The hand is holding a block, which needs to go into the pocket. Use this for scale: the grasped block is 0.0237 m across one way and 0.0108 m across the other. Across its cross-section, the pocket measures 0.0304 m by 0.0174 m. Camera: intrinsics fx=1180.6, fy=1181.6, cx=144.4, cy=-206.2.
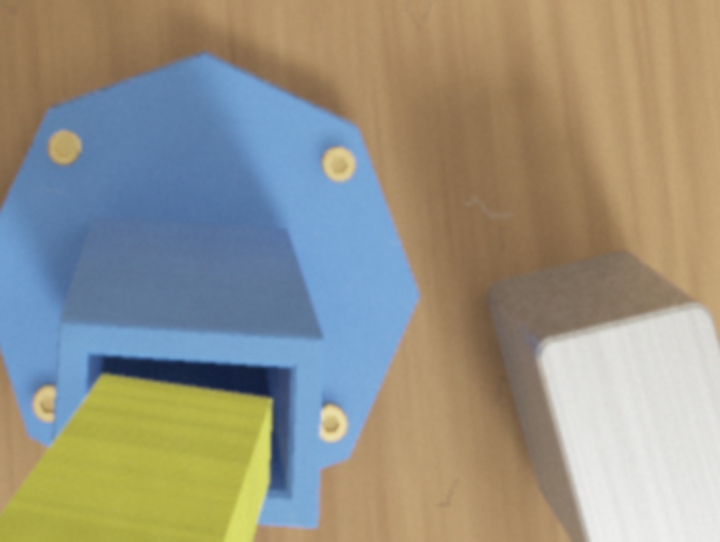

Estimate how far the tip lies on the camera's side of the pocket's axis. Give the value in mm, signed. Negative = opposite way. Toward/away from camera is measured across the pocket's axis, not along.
4.9
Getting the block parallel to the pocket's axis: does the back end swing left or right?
right
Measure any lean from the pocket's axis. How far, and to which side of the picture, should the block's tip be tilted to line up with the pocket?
11° to the left
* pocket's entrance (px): [186, 423]
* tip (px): [184, 426]
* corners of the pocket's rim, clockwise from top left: [87, 355], [291, 368], [287, 493], [80, 478]
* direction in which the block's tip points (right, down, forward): [0.23, 0.11, 0.97]
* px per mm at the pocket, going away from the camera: 7.1
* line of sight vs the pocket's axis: 22 degrees
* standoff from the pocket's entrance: 13.3 mm
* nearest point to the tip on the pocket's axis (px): [186, 464]
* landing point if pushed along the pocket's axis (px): [184, 388]
